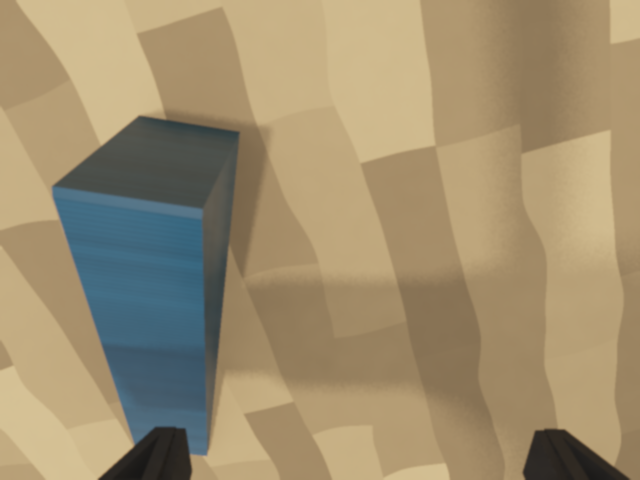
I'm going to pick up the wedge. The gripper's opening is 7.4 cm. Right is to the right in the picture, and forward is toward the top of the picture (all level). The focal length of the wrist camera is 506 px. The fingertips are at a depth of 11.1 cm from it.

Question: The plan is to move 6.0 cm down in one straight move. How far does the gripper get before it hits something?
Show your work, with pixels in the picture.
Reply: Path of the gripper's tip: (359, 449) to (345, 294)
Height above the table: 4.9 cm to -1.1 cm
After 2.2 cm, a finger hits the wedge at (204, 359).
Answer: About 2.2 cm
